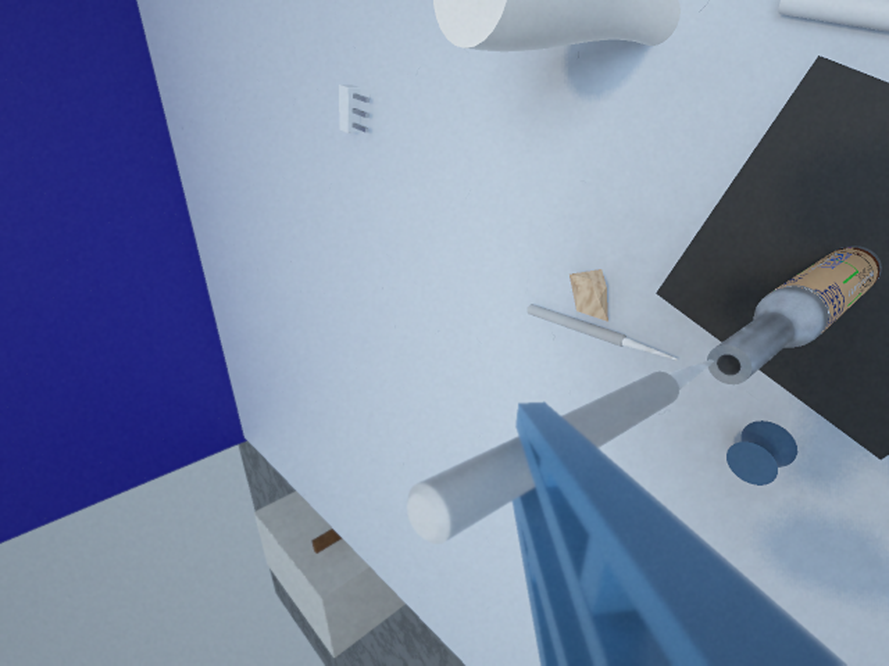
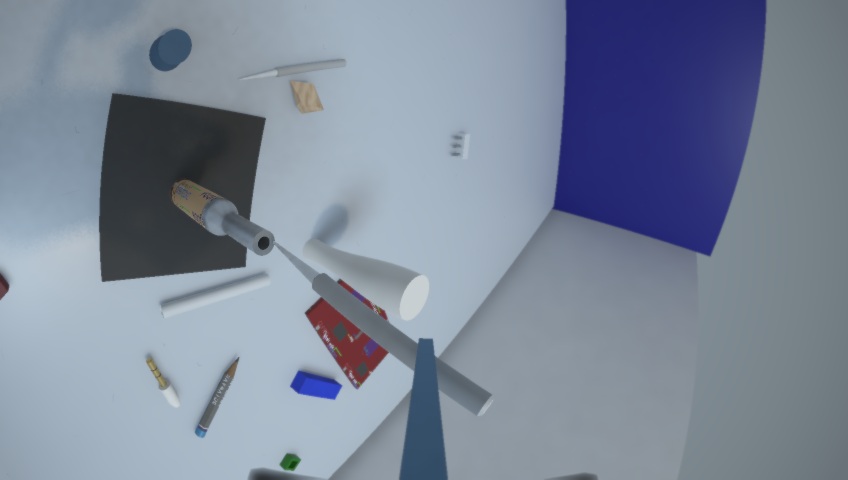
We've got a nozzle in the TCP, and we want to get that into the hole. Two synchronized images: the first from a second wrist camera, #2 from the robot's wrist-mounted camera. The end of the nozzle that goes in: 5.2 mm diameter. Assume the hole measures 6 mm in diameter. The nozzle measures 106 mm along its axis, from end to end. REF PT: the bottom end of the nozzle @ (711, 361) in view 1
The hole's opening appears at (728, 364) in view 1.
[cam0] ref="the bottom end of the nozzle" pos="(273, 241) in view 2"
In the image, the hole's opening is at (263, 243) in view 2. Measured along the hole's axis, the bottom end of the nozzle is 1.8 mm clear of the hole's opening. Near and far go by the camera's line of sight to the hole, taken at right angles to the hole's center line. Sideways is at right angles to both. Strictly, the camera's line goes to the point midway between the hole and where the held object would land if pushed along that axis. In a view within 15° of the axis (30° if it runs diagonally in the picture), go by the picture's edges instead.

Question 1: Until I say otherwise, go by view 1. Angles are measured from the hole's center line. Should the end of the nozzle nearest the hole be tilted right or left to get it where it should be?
right
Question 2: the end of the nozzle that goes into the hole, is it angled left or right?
left
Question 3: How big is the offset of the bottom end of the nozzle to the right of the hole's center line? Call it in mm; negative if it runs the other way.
-4
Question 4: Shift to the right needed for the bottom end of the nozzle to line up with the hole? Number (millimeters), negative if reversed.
4
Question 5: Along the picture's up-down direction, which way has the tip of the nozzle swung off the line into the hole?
Downward
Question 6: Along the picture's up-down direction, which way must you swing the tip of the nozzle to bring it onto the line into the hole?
Upward
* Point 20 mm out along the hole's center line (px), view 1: (695, 391)
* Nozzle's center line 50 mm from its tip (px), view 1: (628, 406)
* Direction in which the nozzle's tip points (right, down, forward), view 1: [0.71, -0.14, 0.69]
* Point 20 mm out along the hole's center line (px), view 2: (289, 258)
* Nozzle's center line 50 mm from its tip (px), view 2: (349, 306)
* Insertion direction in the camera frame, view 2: [-0.81, -0.28, 0.51]
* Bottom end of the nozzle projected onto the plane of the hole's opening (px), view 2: (270, 240)
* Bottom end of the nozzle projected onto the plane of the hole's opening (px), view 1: (714, 359)
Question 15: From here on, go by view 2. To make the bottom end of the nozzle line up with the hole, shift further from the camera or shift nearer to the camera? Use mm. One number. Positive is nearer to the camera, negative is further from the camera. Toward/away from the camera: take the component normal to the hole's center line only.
3
